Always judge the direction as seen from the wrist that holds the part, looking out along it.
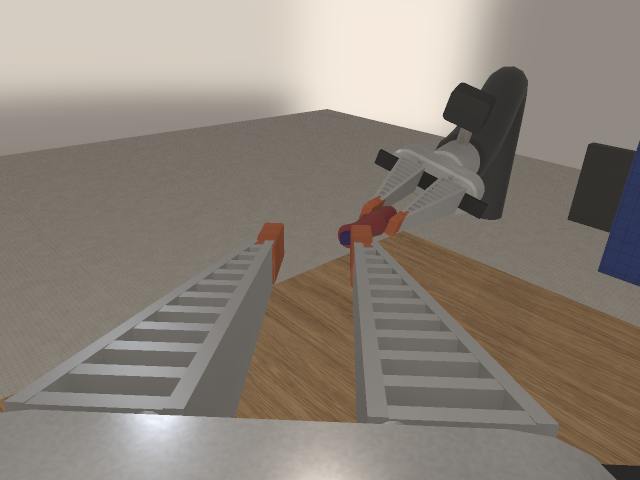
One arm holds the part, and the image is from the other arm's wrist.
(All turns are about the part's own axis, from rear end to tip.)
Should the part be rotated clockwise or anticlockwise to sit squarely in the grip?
Anticlockwise
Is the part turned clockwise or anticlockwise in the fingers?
Clockwise
